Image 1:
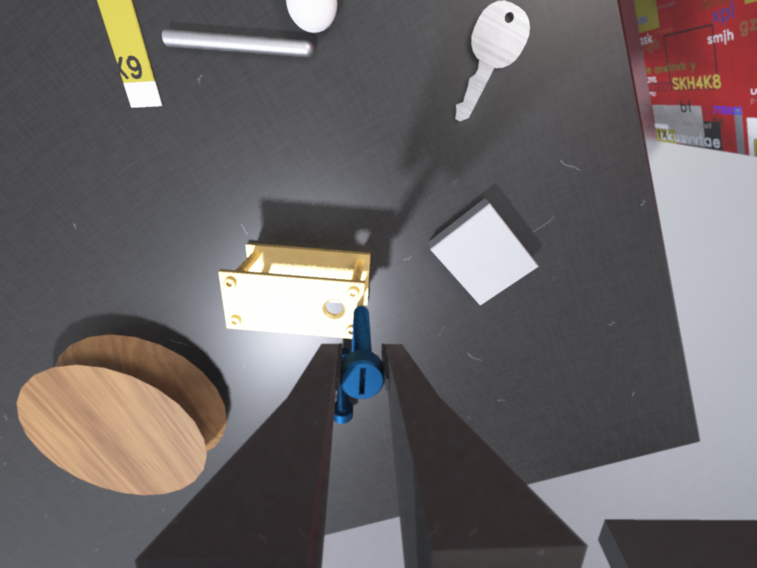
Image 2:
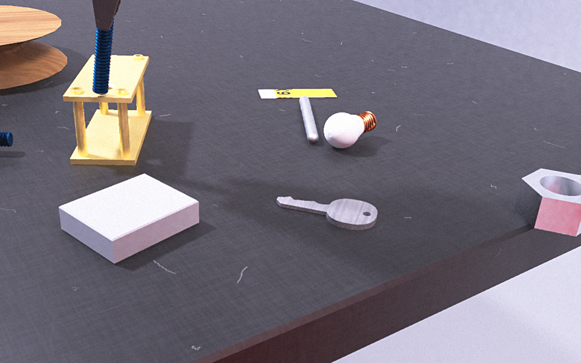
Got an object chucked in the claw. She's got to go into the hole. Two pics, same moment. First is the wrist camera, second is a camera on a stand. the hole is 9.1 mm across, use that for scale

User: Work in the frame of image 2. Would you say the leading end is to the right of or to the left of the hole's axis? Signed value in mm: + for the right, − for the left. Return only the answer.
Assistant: -1.9
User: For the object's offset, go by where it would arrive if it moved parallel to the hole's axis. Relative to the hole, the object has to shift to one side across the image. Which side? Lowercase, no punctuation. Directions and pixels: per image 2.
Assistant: right
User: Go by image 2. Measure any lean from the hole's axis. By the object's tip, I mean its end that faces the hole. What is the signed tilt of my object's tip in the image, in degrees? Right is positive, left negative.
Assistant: -8°
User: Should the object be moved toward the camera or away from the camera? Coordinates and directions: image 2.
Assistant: away from the camera
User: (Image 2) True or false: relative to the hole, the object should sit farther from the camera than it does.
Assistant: True
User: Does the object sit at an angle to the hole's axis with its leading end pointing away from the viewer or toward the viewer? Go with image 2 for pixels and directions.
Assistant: away
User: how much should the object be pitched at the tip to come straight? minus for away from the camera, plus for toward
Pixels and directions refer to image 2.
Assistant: +7°
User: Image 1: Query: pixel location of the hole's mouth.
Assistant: [333, 309]
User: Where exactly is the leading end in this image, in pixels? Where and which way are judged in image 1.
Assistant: [361, 312]
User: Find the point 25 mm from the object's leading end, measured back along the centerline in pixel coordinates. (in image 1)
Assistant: [361, 336]
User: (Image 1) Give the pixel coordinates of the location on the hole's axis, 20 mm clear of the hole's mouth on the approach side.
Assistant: [326, 333]
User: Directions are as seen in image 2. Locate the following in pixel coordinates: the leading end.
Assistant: [100, 91]
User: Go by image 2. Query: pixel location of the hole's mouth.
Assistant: [103, 86]
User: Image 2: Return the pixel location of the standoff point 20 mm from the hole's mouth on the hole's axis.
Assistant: [100, 48]
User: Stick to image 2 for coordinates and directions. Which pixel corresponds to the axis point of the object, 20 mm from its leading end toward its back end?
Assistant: [102, 53]
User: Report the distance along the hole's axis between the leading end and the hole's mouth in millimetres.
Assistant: 2.3 mm
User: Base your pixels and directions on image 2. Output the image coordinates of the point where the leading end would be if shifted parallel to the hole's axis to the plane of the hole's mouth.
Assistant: [100, 95]
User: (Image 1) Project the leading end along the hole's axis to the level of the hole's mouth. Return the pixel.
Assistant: [361, 310]
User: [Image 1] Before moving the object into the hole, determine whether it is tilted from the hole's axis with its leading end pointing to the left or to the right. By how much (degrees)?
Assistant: 4 degrees left
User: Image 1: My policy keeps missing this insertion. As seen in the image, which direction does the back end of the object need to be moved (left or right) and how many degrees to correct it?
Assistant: Left, 4 degrees
